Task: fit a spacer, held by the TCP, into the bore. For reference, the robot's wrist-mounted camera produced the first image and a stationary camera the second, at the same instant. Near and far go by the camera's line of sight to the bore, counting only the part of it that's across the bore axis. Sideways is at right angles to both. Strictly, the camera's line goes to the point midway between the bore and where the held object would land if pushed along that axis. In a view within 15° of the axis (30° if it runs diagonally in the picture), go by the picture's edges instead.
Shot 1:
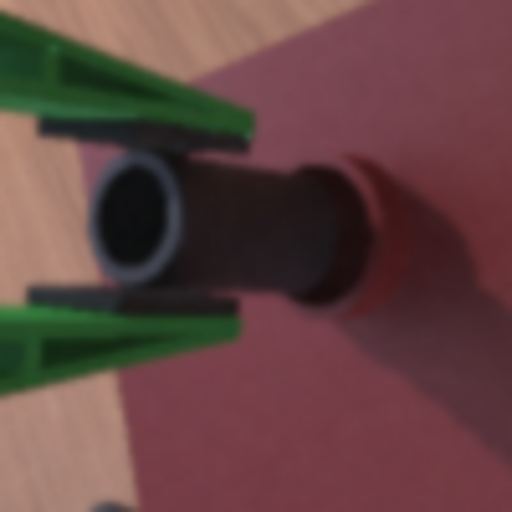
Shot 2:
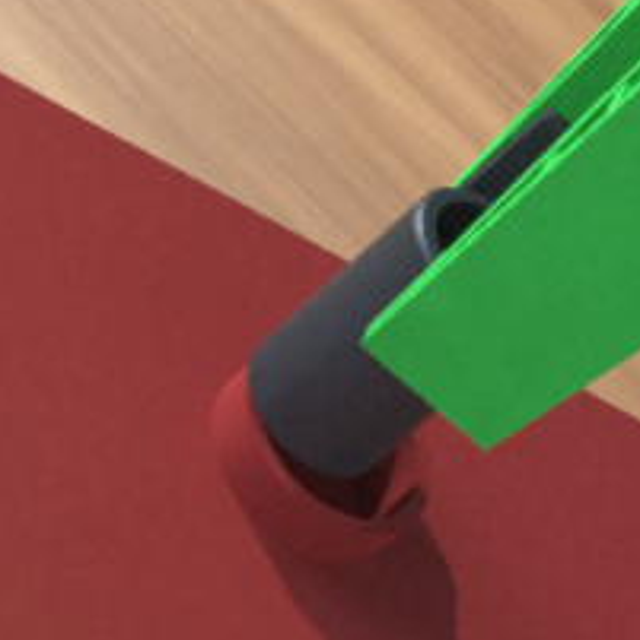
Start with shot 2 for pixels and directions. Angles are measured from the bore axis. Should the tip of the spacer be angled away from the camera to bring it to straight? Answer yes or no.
yes
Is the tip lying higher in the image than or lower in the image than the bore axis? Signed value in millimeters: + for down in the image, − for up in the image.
-3.5
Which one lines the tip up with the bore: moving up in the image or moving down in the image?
Down
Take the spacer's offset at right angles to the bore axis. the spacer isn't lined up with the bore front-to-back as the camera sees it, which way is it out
forward, toward the camera
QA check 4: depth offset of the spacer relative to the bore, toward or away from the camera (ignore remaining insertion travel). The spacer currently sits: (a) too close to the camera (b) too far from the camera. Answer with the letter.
a
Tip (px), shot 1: [289, 234]
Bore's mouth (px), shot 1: [315, 235]
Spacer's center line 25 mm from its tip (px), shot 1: [140, 217]
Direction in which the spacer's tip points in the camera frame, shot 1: [0.56, 0.06, 0.82]
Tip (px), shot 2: [314, 406]
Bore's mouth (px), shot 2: [340, 434]
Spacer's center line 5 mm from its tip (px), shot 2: [346, 378]
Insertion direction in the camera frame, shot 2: [-0.48, 0.57, 0.67]
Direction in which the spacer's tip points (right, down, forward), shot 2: [-0.51, 0.59, 0.62]
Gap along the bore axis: 0.6 mm
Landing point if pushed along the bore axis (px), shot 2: [310, 409]
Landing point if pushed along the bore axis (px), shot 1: [292, 234]
